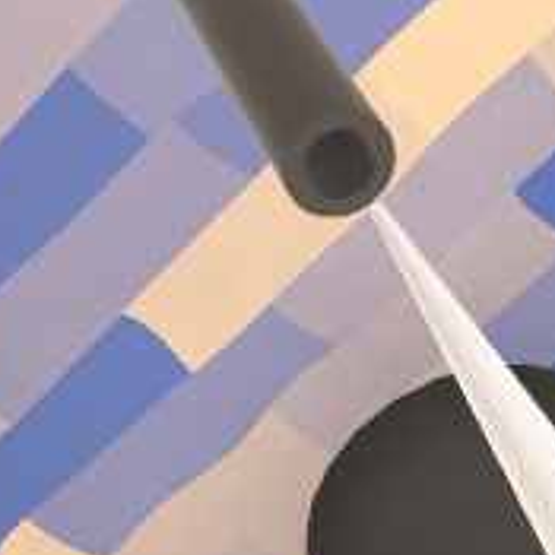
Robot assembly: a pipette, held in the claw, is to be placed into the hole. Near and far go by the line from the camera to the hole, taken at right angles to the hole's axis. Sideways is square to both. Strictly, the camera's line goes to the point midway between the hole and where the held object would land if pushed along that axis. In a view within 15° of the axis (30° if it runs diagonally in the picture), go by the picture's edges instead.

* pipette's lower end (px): (377, 209)
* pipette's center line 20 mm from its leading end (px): (456, 334)
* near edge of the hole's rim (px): (321, 135)
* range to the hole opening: 15.9 cm
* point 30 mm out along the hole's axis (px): (451, 343)
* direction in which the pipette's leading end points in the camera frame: [-0.31, -0.61, 0.73]
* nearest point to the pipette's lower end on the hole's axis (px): (373, 219)
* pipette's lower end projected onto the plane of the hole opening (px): (342, 155)
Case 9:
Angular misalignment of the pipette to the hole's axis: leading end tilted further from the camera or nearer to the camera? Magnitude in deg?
0.4 degrees nearer
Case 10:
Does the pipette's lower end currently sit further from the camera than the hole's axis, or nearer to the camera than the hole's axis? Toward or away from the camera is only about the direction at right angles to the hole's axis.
nearer
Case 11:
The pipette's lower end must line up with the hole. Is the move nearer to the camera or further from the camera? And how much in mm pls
0.7 mm further
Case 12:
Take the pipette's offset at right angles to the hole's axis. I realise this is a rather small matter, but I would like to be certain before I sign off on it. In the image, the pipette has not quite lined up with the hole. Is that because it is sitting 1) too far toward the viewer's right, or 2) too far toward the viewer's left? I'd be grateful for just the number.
1
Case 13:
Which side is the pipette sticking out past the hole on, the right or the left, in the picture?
right
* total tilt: 0.4 degrees
